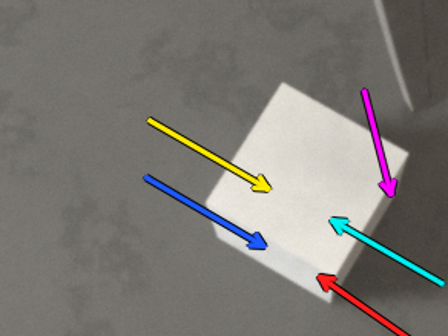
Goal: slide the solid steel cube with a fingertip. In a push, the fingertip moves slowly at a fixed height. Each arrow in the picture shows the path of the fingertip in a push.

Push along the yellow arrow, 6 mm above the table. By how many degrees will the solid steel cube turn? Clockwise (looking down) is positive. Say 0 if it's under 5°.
0
